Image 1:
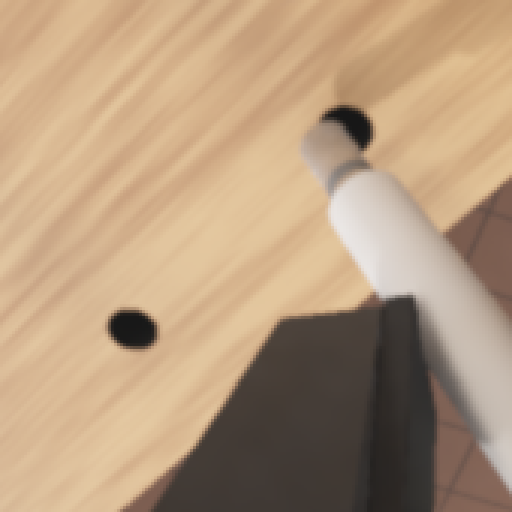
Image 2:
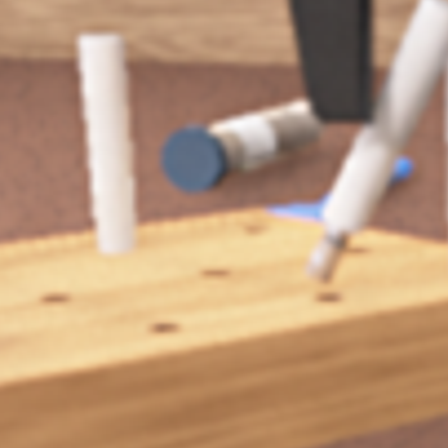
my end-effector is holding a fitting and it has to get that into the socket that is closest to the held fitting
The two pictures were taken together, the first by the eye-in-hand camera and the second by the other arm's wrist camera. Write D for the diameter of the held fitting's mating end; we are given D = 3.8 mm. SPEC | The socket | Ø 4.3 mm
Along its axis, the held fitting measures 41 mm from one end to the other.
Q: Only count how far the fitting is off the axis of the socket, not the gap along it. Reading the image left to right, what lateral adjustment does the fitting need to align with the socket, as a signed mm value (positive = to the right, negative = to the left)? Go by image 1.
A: +2 mm
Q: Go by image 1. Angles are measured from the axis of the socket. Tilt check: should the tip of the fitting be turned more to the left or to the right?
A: right
